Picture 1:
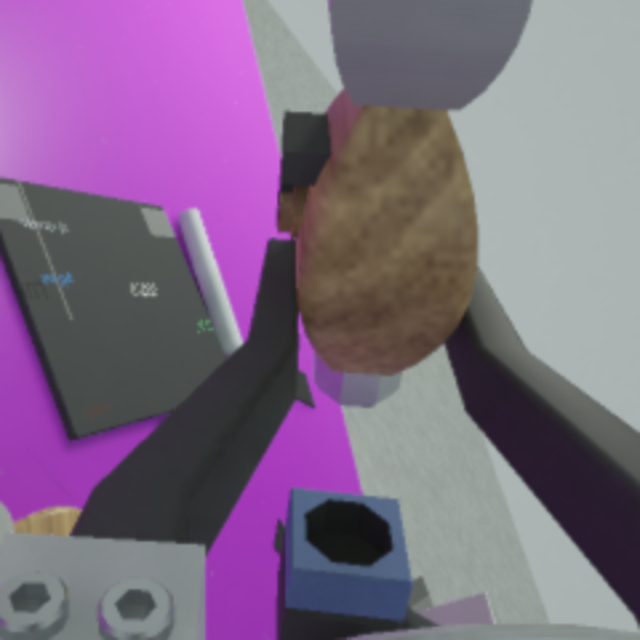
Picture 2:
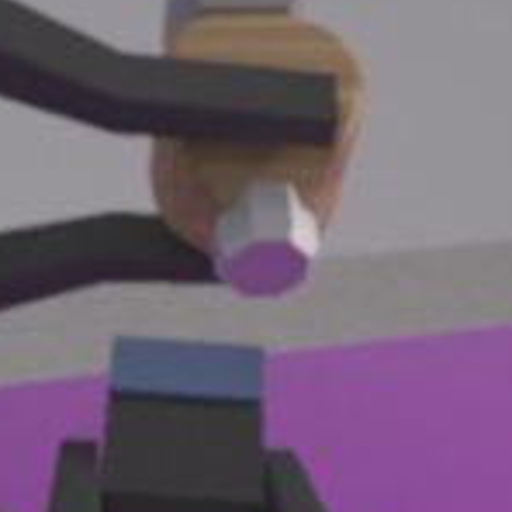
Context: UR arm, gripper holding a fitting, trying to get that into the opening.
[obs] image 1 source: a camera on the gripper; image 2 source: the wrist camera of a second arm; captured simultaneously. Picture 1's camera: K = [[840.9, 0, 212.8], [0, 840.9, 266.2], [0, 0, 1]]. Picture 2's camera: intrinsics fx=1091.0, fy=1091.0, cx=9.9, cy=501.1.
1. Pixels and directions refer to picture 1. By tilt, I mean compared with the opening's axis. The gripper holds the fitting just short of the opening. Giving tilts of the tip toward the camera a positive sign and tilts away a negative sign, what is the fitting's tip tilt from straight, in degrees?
-5°
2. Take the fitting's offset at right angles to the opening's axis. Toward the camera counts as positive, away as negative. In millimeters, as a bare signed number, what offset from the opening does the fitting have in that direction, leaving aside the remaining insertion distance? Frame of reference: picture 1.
-10
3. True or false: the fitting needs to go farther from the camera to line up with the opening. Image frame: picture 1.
False
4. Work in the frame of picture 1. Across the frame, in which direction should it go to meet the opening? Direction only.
right
